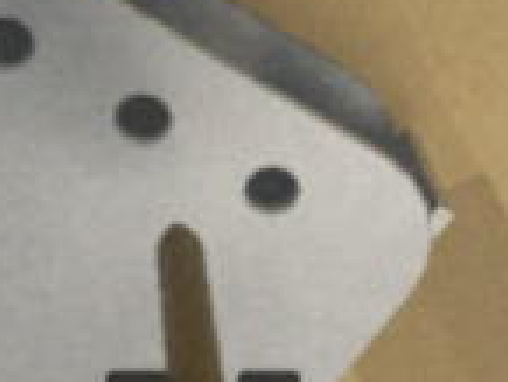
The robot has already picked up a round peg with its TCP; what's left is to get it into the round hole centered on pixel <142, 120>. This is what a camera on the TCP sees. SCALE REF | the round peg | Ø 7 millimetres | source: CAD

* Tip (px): [177, 234]
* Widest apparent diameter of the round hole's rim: 53 px
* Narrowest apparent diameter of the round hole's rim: 47 px
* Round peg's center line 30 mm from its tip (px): [193, 364]
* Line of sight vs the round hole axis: 27°
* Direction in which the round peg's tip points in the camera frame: [-0.09, -0.39, 0.91]
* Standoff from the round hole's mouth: 14.0 mm
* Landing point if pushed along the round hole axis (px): [176, 186]

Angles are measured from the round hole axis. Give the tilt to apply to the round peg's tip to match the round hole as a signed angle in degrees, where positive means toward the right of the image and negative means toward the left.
+3°

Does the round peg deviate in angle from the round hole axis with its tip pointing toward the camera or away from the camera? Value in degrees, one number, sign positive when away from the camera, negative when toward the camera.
0

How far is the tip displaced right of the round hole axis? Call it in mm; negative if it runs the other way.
5.2

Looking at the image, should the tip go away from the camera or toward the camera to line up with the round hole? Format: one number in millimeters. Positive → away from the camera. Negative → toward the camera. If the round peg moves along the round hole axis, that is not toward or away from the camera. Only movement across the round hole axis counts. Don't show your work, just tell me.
-11.7
